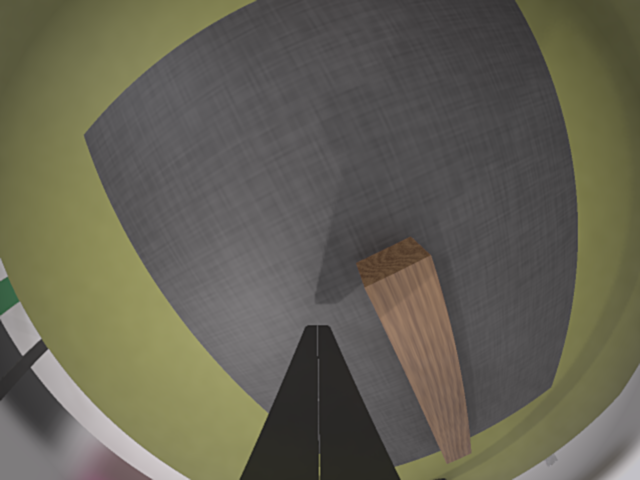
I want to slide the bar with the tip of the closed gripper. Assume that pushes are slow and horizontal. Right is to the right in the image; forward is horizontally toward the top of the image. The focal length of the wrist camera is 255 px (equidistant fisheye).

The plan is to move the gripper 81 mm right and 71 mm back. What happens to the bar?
It slides, and turns clockwise by about 10° (seen from above).

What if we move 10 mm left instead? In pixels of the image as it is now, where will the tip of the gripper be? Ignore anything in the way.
(295, 327)
